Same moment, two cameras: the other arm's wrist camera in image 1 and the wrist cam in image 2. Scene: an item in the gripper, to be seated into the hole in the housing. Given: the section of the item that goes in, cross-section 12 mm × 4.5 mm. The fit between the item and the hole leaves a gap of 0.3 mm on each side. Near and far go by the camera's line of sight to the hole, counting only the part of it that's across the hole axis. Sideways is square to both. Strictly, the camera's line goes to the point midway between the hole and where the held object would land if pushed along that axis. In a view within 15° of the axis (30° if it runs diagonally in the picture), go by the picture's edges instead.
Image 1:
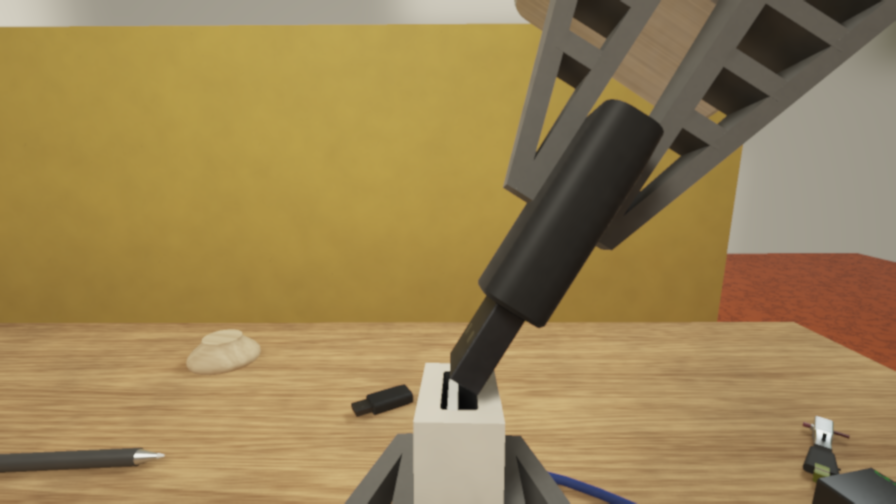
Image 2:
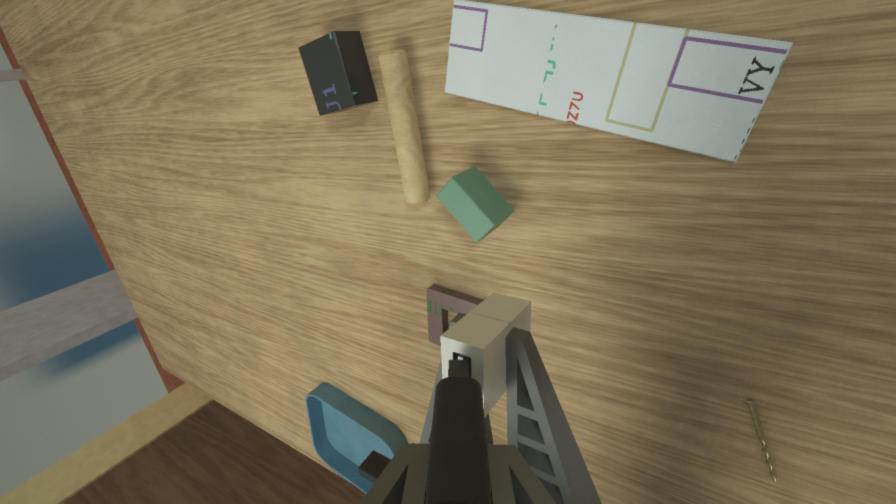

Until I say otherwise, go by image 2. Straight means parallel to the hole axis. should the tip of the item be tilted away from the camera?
no

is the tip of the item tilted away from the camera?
yes

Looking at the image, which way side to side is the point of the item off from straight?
Left

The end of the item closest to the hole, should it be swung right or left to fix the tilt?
It should be swung right.

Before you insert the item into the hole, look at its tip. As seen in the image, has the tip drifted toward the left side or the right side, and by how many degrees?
The left side, 21.6 degrees
